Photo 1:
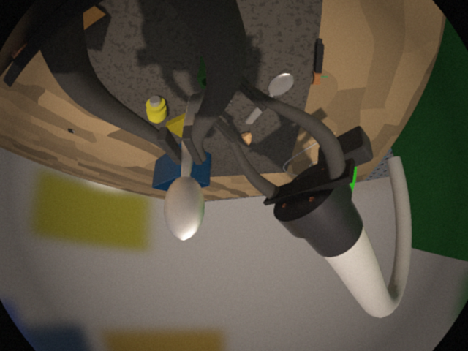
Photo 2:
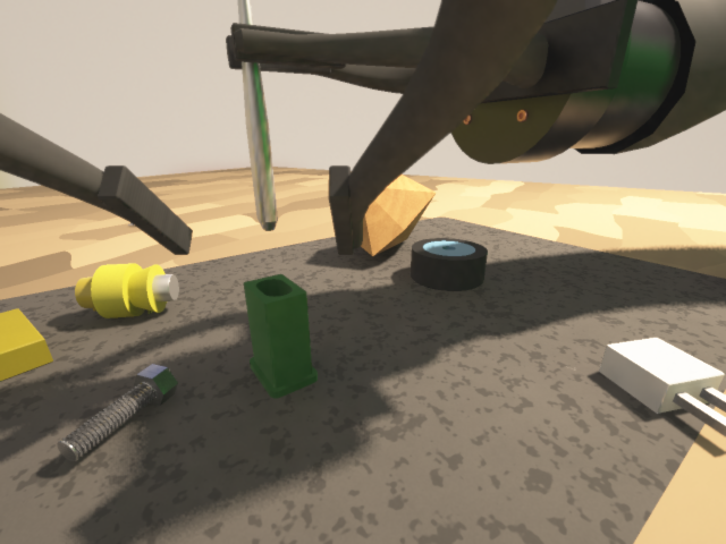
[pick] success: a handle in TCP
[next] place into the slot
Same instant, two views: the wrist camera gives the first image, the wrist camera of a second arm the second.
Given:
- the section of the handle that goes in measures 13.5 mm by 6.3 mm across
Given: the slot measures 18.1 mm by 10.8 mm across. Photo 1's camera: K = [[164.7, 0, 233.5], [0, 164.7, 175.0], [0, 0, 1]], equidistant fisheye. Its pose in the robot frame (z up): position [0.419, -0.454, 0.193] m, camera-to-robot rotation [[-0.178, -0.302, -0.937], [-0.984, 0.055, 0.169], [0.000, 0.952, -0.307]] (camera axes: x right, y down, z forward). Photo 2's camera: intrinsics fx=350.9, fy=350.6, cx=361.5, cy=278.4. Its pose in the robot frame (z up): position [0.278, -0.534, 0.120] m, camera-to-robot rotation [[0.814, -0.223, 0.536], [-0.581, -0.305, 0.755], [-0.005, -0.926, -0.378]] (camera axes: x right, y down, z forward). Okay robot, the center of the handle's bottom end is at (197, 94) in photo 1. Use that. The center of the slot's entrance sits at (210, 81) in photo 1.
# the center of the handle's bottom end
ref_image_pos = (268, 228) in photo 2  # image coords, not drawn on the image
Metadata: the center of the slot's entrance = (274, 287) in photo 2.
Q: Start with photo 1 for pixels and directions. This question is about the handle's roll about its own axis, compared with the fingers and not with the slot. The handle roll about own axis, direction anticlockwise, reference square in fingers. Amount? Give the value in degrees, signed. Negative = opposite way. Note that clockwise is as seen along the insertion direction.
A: 1
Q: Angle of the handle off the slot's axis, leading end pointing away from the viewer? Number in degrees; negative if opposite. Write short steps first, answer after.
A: If it were straight, the handle would be seen about 45° from end-on
It's seen about 45° from end-on
Its tail end leans 45 - 45 = 0°
So: 0
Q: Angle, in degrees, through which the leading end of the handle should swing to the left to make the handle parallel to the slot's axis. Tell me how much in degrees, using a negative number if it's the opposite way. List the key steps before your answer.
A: Leading end at (197, 94)
50 mm back along its center line: (189, 144)
If it were straight, that would be at (189, 144)
The difference has a component of 0.0 px to the left
At about 1.38 px/mm, that's 0.0 / 1.38 = 0.0 mm
Its tail end leans asin(0.0 / 50) = 0° that way
So: 0
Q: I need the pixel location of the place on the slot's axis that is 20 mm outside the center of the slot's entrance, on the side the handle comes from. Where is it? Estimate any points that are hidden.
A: (208, 95)
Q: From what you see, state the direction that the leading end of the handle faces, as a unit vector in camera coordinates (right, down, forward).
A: [0.00, -0.95, 0.31]
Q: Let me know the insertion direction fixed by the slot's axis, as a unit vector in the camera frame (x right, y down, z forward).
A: [0.00, -0.95, 0.31]
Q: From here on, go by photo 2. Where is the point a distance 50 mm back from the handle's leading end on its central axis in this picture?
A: (252, 80)
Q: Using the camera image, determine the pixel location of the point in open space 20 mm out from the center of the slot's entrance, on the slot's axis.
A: (268, 236)
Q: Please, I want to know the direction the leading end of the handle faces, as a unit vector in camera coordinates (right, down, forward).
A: [0.00, 0.93, 0.38]
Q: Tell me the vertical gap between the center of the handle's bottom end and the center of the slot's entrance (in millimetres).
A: 20.2 mm
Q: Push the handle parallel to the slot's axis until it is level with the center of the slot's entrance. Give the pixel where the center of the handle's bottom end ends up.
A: (273, 277)
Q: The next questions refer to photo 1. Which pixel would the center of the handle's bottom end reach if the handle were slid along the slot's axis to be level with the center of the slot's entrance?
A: (199, 80)
